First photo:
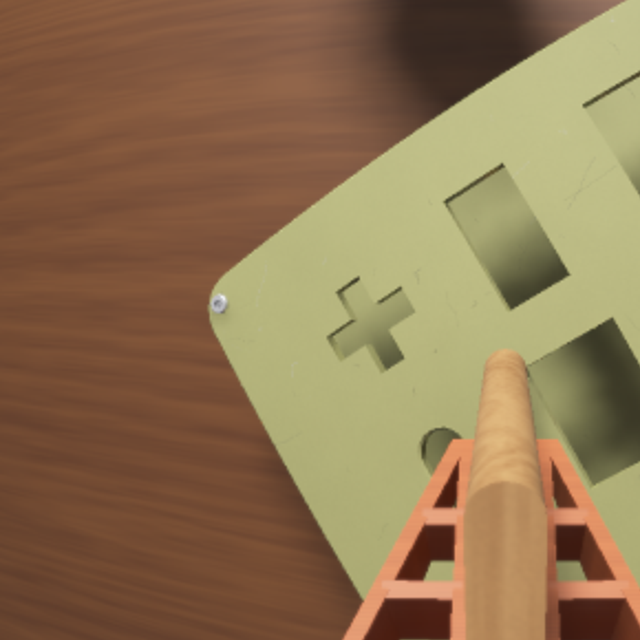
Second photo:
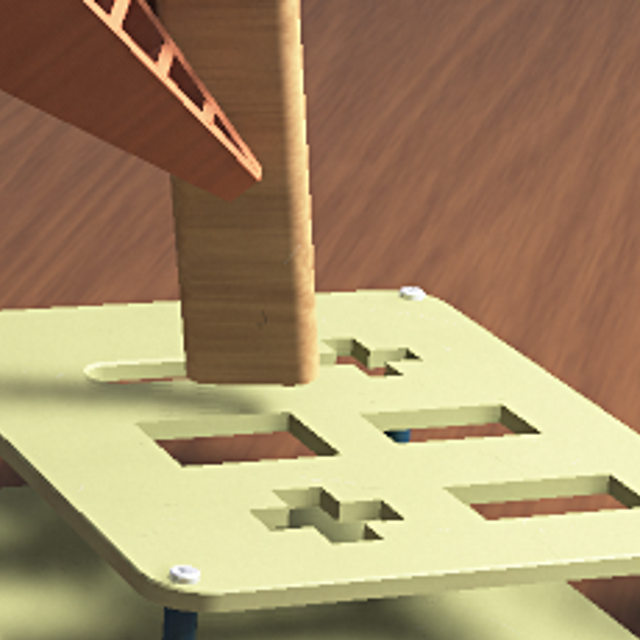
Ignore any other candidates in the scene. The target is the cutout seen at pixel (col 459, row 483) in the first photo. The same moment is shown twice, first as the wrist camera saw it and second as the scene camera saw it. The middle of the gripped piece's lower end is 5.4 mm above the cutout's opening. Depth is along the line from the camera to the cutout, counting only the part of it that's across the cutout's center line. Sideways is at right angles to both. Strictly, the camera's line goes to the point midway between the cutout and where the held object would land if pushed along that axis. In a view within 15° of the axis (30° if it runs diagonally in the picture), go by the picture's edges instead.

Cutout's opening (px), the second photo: (156, 370)
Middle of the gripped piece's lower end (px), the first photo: (505, 405)

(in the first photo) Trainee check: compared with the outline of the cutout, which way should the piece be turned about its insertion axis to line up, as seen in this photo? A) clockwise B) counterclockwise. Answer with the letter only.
B

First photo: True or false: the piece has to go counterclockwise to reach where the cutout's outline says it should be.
True.
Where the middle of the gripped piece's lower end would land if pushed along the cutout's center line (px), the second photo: (249, 402)
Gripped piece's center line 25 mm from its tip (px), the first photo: (505, 439)
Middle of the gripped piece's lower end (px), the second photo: (252, 372)
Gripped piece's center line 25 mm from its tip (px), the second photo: (243, 241)
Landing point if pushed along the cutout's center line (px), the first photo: (511, 402)
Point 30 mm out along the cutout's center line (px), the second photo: (169, 200)
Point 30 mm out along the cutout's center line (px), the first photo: (408, 519)

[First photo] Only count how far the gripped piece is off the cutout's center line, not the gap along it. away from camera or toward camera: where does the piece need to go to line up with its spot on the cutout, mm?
away from camera, 19 mm

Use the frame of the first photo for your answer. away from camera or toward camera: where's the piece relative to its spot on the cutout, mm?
toward camera, 19 mm

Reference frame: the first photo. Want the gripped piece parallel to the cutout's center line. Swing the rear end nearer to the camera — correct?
No

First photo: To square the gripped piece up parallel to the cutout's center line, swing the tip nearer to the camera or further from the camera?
Nearer

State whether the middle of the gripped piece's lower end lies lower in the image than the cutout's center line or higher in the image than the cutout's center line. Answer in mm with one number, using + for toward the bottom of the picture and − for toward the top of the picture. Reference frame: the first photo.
-9

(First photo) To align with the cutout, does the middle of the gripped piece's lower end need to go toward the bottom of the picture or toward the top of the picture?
Down
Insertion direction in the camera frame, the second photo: [-0.07, 0.92, 0.40]
